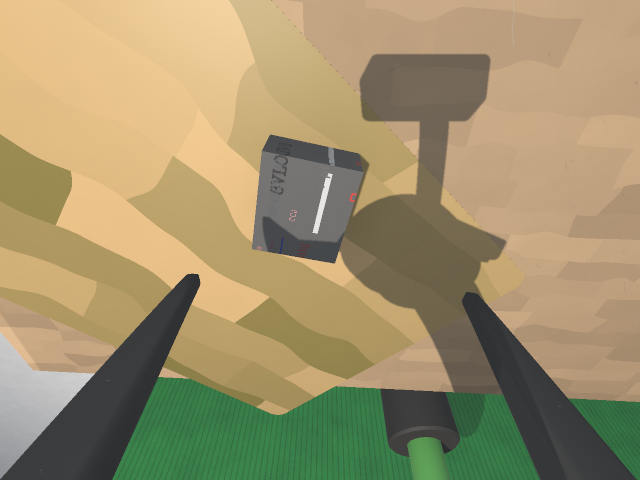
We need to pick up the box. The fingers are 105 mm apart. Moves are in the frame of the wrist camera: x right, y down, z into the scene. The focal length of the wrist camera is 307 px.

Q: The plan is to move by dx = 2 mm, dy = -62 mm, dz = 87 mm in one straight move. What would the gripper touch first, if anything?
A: The table
